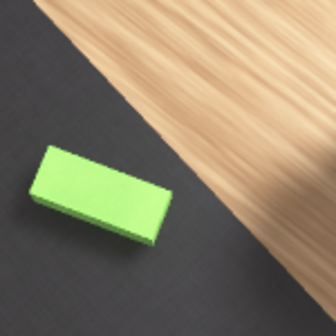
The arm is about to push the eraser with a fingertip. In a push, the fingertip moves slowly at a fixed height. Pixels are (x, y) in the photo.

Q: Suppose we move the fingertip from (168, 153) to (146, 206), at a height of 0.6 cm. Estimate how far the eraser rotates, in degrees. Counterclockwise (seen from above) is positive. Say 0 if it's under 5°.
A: -27
